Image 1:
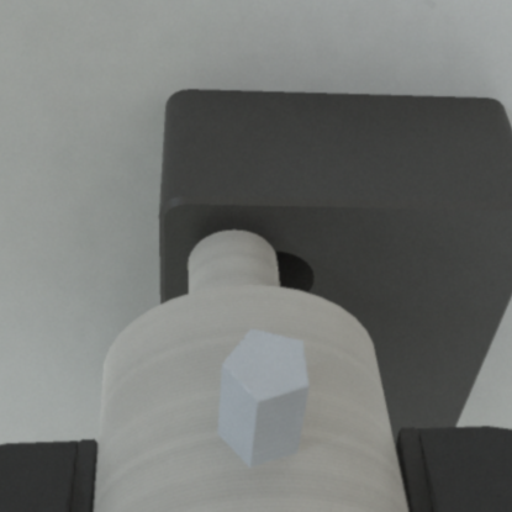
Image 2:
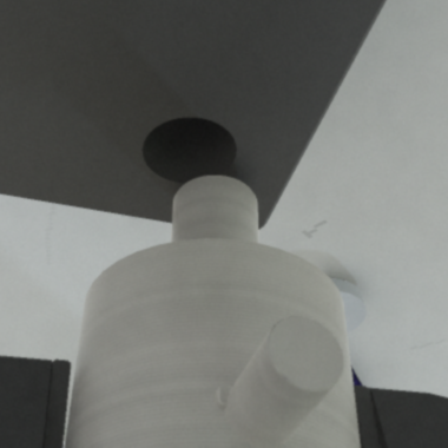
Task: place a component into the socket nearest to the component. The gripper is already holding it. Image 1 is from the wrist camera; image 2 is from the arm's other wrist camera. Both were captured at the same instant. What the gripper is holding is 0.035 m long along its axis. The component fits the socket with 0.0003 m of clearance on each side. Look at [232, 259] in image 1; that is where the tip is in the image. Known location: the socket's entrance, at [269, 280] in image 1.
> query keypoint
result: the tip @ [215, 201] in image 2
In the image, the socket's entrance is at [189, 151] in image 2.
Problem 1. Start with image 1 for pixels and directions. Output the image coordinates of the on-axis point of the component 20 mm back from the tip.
[245, 448]
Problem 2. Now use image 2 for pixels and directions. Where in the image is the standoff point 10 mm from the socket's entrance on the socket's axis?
[191, 233]
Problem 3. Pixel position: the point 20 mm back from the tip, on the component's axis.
[213, 390]
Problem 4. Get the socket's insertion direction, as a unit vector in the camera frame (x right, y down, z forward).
[-0.03, -0.69, 0.72]
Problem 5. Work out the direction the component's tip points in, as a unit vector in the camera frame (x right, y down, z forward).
[0.01, -0.71, 0.70]
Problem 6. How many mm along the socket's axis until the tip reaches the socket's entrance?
1.4 mm
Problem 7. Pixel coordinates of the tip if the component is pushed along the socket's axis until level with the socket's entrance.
[214, 191]
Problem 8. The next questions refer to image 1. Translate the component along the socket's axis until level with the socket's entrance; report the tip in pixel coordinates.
[232, 248]
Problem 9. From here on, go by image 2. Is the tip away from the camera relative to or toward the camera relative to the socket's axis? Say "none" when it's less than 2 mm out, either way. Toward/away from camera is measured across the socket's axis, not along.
away
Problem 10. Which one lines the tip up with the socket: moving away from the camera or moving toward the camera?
toward
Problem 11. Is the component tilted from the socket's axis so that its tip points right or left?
right
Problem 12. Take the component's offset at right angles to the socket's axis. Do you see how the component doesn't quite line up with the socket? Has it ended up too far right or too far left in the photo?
It's ended up too far right.
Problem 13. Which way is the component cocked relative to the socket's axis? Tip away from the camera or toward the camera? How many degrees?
toward, 1°
